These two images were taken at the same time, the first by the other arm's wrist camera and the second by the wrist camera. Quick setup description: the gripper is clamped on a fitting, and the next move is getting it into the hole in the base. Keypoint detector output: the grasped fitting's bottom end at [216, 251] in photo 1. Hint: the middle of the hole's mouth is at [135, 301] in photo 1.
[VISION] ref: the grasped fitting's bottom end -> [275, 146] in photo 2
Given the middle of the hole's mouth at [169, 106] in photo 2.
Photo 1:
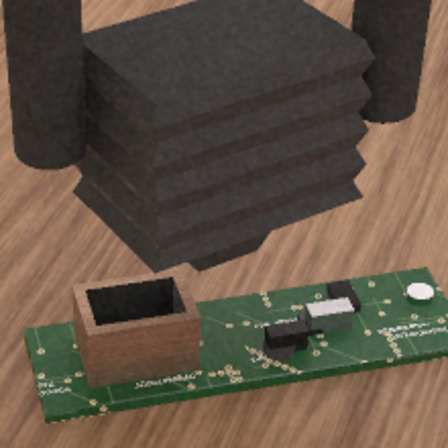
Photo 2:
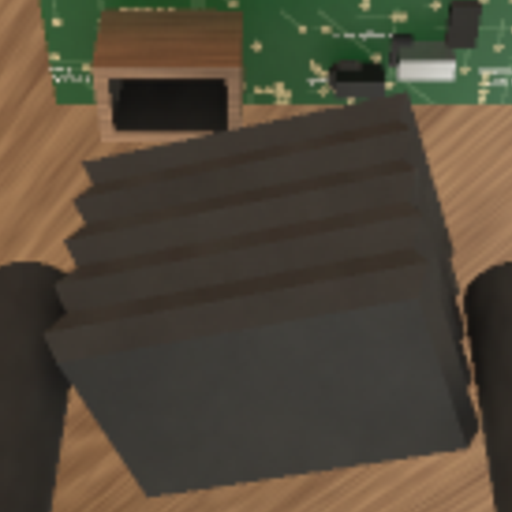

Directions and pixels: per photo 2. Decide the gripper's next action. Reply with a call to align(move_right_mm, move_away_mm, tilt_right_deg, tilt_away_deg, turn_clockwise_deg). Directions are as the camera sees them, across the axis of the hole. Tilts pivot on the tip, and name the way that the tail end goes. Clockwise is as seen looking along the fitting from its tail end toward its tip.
align(-16.6, 1.4, 1, 3, 17)
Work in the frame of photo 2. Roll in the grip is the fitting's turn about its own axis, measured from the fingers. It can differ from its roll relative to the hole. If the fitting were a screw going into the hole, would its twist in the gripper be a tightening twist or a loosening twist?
It would be a loosening twist of 16.6 degrees.
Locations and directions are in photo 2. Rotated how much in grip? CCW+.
+16.6°
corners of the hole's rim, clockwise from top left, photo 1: [84, 290], [173, 276], [187, 312], [96, 326]
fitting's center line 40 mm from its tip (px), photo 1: [216, 69]
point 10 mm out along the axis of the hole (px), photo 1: [135, 261]
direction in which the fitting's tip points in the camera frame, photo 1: [0.04, 0.77, 0.64]
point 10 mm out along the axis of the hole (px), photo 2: [164, 151]
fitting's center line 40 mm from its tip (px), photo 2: [270, 364]
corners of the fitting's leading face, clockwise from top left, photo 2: [223, 135], [310, 116], [325, 157], [240, 174]
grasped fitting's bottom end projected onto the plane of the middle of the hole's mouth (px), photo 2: [274, 104]
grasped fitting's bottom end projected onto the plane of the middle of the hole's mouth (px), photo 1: [215, 287]
